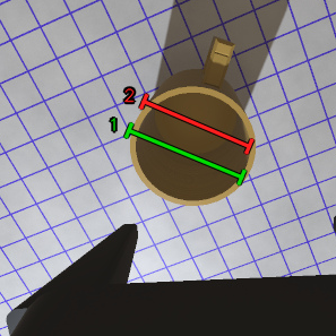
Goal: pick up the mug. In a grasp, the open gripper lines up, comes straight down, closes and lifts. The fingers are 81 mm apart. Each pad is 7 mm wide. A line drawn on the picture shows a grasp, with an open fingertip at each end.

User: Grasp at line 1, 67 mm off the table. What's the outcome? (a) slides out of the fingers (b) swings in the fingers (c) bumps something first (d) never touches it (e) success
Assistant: e
